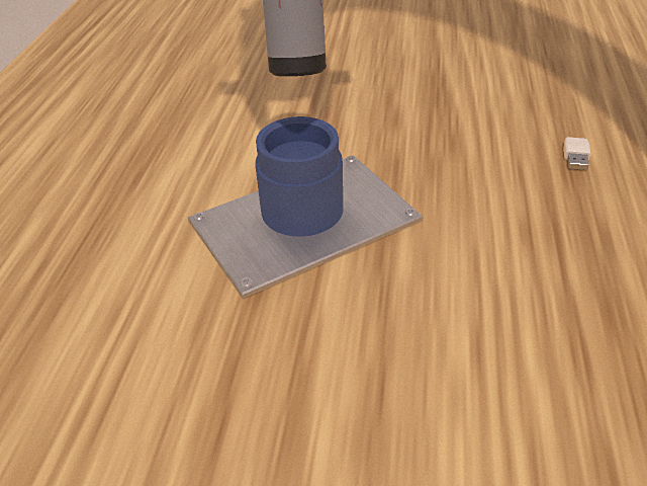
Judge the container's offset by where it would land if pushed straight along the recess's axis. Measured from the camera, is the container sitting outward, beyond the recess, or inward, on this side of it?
Outward

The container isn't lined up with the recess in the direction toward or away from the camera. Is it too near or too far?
Too far

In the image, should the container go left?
Yes

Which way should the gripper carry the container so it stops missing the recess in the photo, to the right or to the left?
It should carry it to the left.

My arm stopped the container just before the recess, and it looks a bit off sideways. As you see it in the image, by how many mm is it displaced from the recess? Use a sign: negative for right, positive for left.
-2.9 mm

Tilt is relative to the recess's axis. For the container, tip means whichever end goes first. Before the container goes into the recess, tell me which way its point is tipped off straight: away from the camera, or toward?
Toward

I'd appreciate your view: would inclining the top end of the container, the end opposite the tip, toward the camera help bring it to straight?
Yes

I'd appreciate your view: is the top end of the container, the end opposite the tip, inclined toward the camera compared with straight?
No
